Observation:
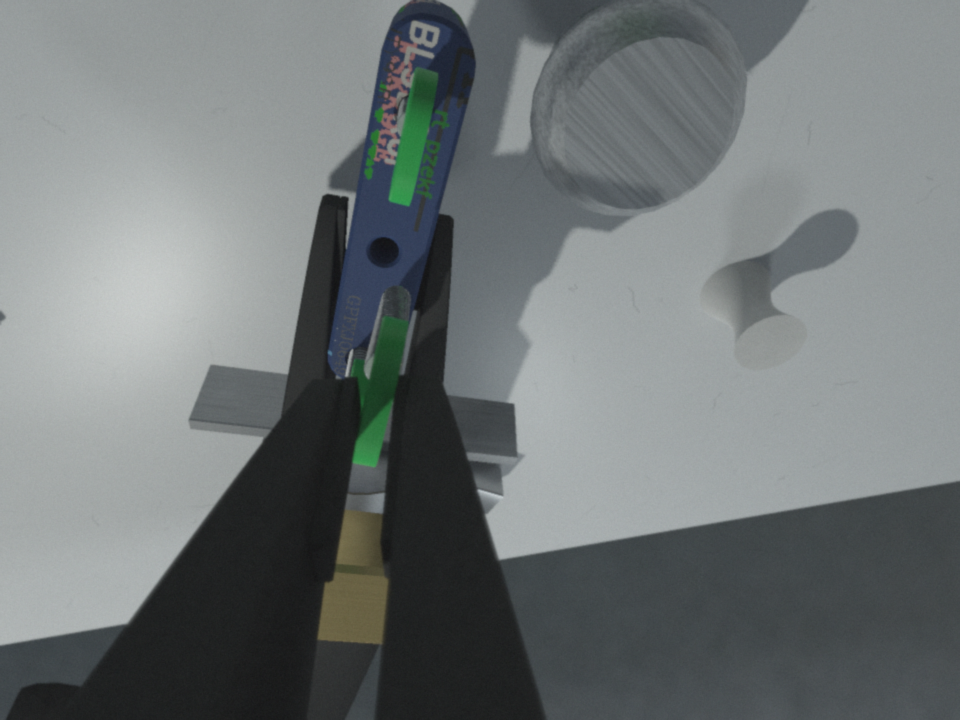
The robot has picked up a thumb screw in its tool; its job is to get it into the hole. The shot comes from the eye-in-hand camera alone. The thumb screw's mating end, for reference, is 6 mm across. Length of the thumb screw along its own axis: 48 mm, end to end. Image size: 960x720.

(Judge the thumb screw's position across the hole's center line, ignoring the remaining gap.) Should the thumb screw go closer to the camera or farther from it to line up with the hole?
Closer
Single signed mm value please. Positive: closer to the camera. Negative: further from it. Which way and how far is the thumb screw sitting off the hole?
-3.0
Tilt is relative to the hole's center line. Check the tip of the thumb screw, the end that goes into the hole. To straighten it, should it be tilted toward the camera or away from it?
Toward the camera
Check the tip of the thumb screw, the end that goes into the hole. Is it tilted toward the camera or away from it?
Away from it
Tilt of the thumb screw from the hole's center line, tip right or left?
Right
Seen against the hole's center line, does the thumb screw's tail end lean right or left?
Left
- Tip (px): [396, 298]
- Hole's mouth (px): [384, 251]
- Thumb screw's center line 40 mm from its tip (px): [379, 389]
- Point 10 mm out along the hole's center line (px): [381, 273]
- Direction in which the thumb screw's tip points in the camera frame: [-0.07, -0.42, 0.90]
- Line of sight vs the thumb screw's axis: 19.5°
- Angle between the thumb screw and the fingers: 7.7°
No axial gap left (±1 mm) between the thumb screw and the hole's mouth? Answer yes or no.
No
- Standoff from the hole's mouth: 14.1 mm
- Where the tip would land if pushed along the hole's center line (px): [399, 266]
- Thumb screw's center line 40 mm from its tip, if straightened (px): [384, 433]
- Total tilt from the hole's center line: 11.4°
